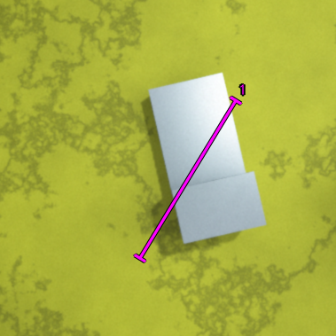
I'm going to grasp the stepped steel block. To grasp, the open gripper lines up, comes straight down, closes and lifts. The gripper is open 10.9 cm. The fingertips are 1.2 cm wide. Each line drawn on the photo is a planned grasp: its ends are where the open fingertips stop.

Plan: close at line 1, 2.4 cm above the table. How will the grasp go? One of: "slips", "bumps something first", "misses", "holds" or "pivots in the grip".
slips
